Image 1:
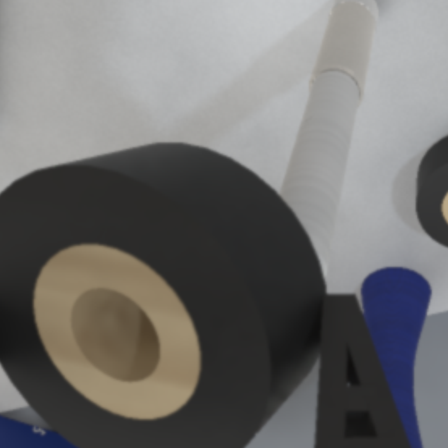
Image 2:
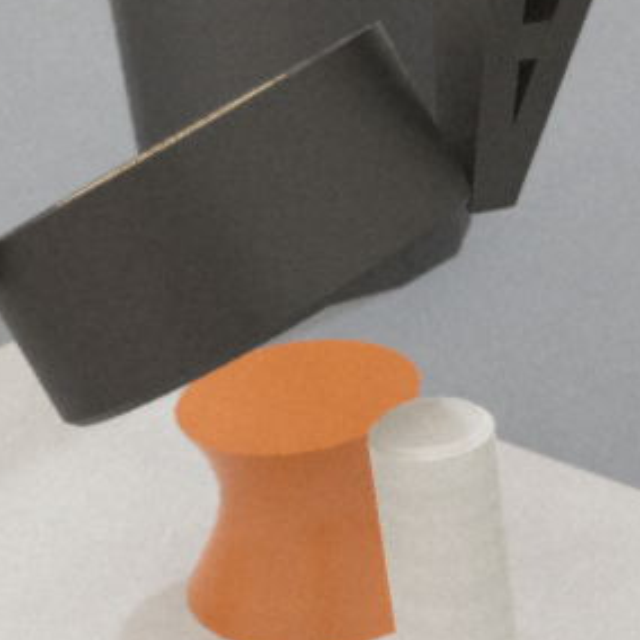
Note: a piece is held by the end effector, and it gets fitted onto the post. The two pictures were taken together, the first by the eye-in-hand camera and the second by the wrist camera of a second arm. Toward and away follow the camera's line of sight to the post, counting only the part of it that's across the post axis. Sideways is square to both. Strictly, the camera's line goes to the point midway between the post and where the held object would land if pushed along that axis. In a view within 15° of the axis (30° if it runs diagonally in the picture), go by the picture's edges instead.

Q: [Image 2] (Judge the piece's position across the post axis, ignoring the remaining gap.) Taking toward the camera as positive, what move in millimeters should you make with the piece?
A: 3 mm
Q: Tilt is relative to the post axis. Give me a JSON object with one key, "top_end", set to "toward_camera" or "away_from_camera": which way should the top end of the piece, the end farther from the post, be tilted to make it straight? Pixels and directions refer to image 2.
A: {"top_end": "toward_camera"}
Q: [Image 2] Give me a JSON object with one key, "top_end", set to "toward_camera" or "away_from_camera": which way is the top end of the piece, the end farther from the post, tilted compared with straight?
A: {"top_end": "away_from_camera"}
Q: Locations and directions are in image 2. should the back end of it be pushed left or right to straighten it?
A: right
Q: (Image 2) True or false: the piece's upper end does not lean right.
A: true
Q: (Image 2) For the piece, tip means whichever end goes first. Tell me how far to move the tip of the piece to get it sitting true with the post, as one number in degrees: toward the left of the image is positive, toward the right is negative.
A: 21°
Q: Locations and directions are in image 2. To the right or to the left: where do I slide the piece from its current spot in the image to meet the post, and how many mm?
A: To the right, 11 mm
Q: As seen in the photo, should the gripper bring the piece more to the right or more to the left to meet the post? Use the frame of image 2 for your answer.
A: It should bring it more to the right.
